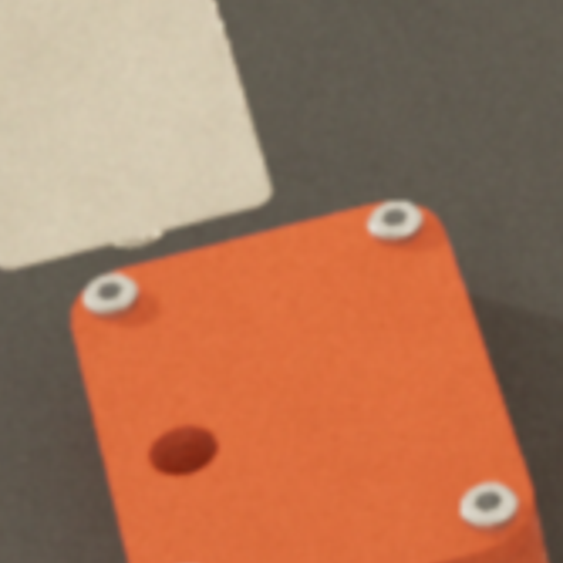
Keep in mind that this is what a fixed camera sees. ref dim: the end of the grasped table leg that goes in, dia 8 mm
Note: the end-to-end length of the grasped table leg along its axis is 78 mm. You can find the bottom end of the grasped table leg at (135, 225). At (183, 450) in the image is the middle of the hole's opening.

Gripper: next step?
Move the grasped table leg 2.0 mm to the left and 3.0 mm nearer to the camera. Then slide it straight in.
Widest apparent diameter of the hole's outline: 71 px
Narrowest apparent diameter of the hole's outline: 49 px
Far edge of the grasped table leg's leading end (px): (129, 204)
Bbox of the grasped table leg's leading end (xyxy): [102, 202, 168, 248]
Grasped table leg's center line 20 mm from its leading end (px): (97, 93)
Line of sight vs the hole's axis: 46°
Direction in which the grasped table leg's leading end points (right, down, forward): [0.06, 0.68, 0.73]
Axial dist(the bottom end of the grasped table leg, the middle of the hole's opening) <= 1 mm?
No
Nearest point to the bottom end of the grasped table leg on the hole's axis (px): (122, 246)
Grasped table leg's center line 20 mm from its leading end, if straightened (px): (97, 94)
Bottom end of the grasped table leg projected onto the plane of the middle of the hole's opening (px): (195, 429)
